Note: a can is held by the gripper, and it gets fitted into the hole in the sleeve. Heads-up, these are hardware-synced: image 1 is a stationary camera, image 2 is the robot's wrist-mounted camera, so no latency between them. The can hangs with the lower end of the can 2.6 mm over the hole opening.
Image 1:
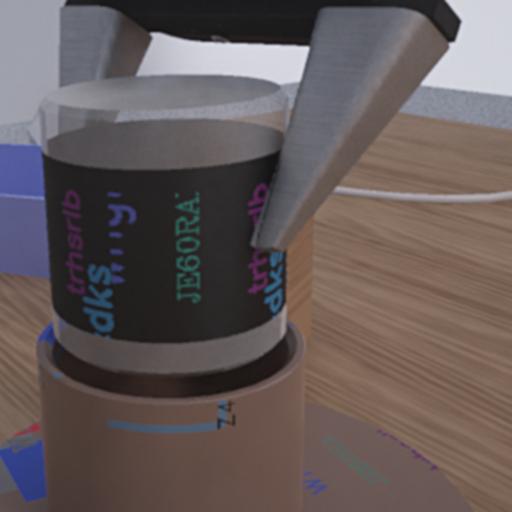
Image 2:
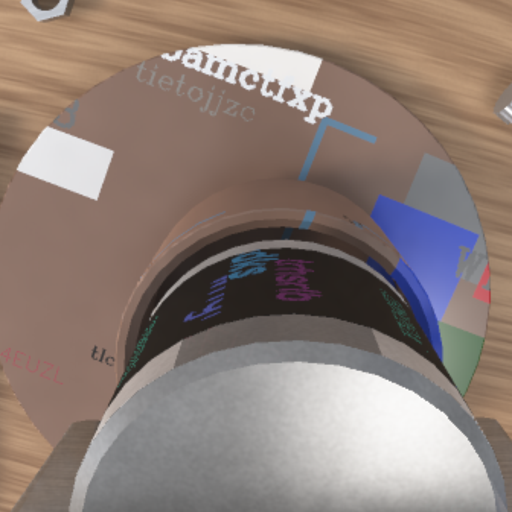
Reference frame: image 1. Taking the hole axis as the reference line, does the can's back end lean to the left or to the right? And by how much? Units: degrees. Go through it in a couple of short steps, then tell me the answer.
Leading end at [168, 328]
50 mm back along its center line: [163, 142]
If it were straight, that would be at [163, 142]
The difference has a component of 0.0 px to the left
At about 4.05 px/mm, that's 0.0 / 4.05 = 0.0 mm
Its back end leans asin(0.0 / 50) = 0° that way
Answer: 0°
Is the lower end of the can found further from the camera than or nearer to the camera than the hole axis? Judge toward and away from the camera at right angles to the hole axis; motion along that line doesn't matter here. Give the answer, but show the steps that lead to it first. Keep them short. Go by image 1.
Image 1: leading end at [168, 328], hole at [168, 338]
Image 2: leading end at [282, 379], hole at [279, 372]
Let g be the gap along the axis, d the offset away from image 1's camera, and s the offset to the right in image 1
s ≈ 0.0 mm
In image 1 it looks 2.7 mm out along the axis: 0.91 g + 0.41 d = 2.7
In image 2 it looks 0.5 mm across the axis (right is positive): 0.65 d - 0.76 s = 0.5
Solving: g = 2.6 mm, d = 0.8 mm
Answer: further
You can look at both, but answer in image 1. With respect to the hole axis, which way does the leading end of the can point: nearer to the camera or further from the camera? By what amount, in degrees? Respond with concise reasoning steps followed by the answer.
If it were straight, the can would be seen about 66° from end-on
It's seen about 66° from end-on
Its back end leans 66 - 66 = 0°
Answer: 0°
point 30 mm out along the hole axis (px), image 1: [165, 230]
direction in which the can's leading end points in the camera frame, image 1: [0.05, 0.96, 0.29]
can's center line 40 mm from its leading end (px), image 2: [286, 473]
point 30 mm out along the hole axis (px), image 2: [281, 435]
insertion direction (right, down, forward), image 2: [0.00, -0.23, 0.97]
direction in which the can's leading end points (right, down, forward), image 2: [0.00, -0.23, 0.97]
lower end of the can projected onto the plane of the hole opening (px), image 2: [281, 375]
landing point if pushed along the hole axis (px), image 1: [168, 337]
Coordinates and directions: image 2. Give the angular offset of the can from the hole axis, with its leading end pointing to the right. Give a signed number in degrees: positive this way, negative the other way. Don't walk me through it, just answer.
0
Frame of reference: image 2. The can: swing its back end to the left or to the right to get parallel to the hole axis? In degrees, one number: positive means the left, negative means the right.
0
